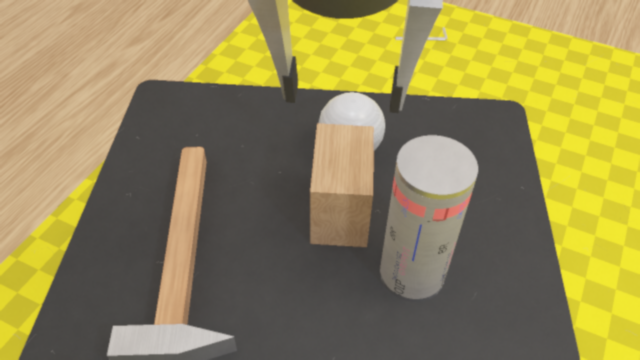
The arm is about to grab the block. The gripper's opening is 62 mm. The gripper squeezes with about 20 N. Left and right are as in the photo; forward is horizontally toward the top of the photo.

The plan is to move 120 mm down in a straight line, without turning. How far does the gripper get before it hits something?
About 61 mm
